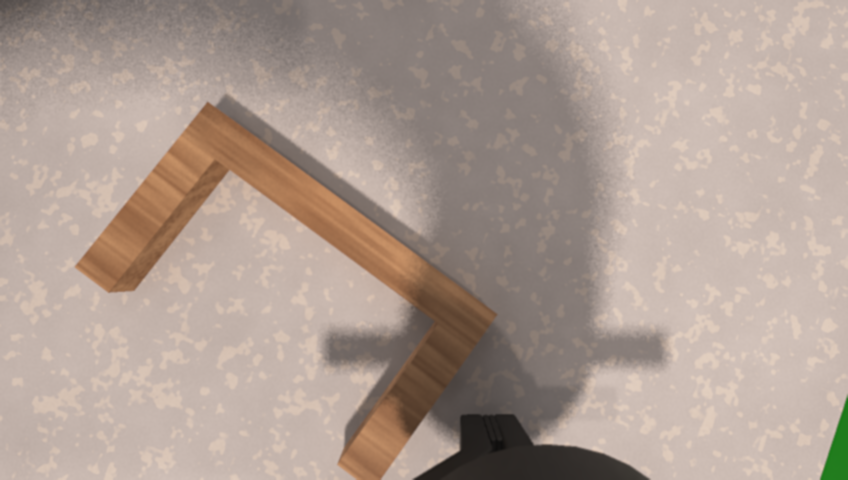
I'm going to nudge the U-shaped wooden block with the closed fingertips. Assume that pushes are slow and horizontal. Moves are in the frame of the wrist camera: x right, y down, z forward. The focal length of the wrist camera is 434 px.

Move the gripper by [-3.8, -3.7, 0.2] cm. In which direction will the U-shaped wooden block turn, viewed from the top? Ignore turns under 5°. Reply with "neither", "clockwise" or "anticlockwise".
neither

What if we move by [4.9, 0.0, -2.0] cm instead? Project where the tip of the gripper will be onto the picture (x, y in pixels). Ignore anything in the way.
[659, 462]
